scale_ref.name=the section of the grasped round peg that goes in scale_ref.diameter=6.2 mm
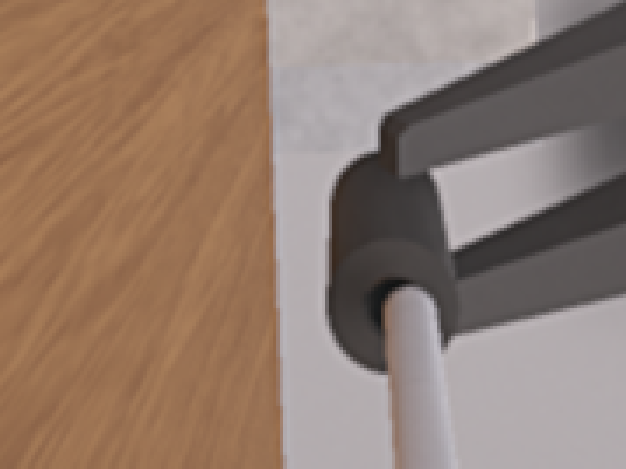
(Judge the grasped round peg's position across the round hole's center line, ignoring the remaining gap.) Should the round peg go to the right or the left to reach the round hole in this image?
The left
